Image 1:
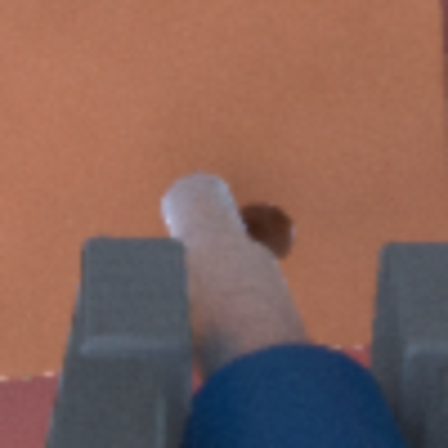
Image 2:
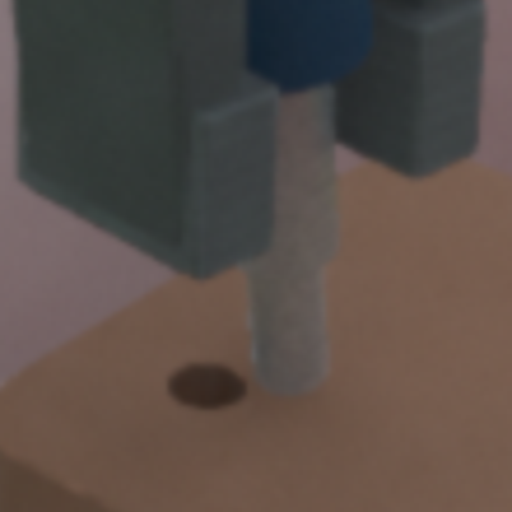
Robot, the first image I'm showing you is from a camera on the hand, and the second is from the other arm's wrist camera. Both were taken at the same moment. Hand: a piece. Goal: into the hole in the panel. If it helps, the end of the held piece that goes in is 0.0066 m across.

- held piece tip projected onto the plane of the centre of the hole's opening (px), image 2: (290,378)
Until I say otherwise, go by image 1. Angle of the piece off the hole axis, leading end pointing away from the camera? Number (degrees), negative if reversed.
-1
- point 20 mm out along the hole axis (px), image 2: (217,180)
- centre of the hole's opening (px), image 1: (259,235)
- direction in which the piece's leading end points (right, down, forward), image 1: [-0.15, -0.39, 0.91]
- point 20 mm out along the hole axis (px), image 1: (278,364)
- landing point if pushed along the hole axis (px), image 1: (196,198)
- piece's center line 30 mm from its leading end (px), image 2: (271,81)
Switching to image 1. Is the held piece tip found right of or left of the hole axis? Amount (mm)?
left, 5.5 mm
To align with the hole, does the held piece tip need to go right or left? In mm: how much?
right, 5.5 mm
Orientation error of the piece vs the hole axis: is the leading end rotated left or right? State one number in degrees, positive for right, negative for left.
-8
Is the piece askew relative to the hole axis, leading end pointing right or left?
left
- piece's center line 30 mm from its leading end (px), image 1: (270,401)
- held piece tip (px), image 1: (196,201)
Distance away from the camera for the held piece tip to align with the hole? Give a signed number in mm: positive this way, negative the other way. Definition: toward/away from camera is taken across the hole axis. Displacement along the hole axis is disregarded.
4.9
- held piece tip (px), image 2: (291,372)
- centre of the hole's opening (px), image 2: (207,385)
